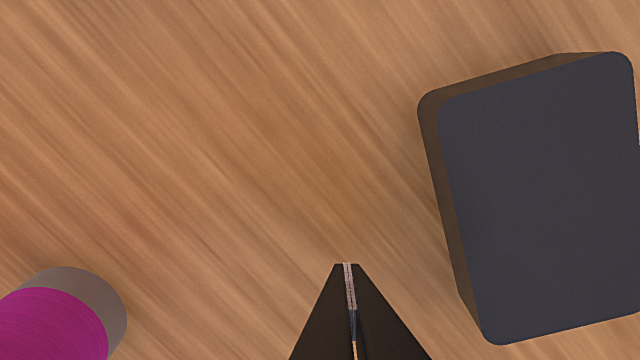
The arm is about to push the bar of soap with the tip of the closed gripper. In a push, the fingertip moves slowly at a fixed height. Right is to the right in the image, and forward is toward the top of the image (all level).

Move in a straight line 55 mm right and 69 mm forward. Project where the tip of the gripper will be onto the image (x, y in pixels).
(532, 71)

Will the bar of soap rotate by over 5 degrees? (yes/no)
yes
